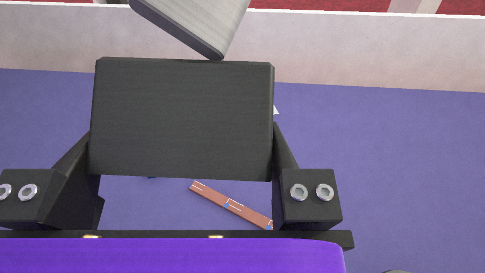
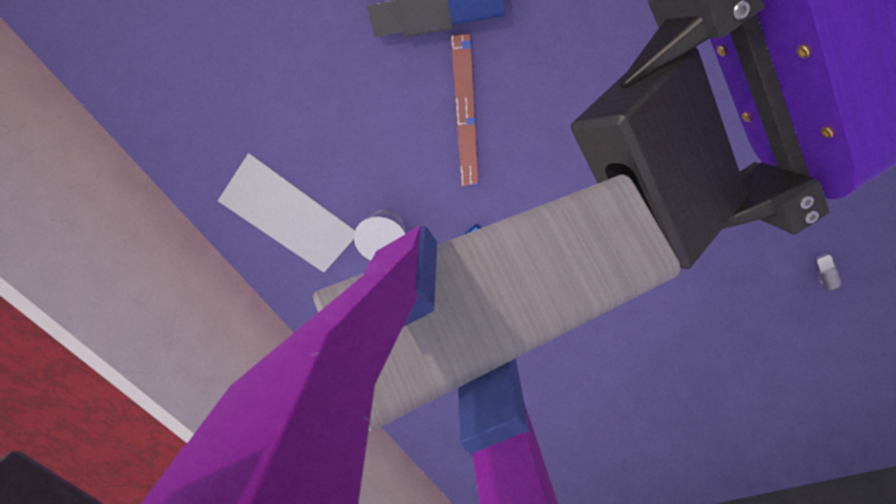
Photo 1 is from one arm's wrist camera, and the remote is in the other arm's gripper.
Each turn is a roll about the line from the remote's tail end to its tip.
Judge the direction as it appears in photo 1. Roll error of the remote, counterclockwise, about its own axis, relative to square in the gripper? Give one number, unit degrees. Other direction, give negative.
-31

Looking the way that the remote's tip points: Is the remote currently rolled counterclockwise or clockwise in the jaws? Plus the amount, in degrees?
counterclockwise, 31°

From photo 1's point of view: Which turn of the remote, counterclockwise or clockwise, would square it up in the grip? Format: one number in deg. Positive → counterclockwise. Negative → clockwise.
31
